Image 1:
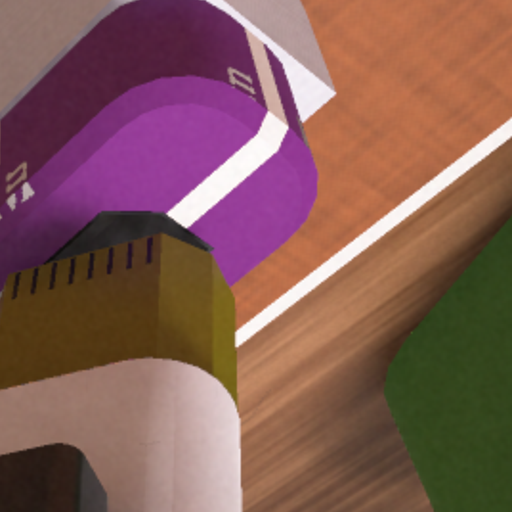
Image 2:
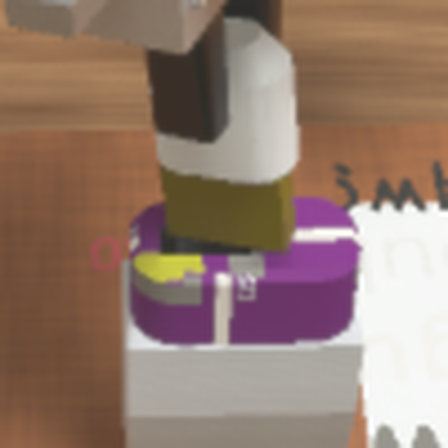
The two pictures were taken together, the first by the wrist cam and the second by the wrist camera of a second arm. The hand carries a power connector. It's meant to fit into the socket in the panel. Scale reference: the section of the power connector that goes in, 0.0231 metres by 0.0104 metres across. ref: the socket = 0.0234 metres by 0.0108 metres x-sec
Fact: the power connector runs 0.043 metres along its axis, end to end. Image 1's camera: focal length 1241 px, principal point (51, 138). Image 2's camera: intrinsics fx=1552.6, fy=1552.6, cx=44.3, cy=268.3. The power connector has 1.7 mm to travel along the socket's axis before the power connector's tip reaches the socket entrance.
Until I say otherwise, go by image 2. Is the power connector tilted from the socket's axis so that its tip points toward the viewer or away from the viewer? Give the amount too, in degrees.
1° toward

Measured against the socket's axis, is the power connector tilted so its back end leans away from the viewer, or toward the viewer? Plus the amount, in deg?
1° away

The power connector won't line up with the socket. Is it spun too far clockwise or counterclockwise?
It's spun 24° too far clockwise.

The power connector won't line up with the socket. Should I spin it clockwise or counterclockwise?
Spin it 24° counterclockwise.

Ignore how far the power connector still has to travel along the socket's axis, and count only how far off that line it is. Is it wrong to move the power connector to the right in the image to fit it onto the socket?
Yes

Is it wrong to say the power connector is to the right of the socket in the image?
No

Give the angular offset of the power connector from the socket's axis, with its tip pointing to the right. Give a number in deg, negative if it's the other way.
+7

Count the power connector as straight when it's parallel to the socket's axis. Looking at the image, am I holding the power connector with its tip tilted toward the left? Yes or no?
No
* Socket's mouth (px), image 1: (88, 291)
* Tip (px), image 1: (105, 288)
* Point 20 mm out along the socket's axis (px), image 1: (96, 444)
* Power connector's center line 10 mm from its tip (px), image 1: (98, 366)
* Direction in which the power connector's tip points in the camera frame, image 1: [0.10, -0.62, 0.78]
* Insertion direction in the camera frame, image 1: [-0.01, -0.56, 0.83]
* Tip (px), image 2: (235, 227)
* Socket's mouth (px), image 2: (222, 234)
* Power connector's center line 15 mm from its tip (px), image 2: (228, 163)
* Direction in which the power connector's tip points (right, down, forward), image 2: [0.16, 0.76, 0.63]
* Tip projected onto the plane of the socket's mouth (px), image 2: (235, 234)
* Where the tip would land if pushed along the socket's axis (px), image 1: (104, 277)

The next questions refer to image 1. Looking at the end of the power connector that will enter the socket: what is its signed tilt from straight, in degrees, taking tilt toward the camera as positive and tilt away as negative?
4°
